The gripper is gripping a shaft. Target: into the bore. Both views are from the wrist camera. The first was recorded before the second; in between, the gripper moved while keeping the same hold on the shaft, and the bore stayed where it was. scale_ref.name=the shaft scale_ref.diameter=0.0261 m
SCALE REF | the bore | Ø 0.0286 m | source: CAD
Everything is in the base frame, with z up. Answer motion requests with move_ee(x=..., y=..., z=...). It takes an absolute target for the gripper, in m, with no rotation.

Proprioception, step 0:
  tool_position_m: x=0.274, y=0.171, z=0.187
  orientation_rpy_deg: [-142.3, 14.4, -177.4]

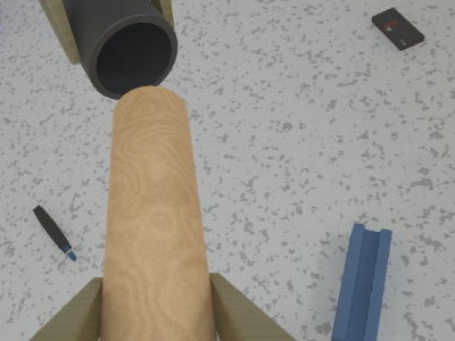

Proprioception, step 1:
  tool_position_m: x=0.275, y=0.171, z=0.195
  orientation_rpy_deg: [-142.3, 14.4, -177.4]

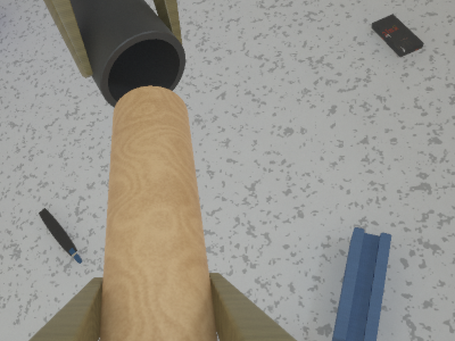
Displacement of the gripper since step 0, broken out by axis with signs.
x=0.001, y=0.000, z=0.008
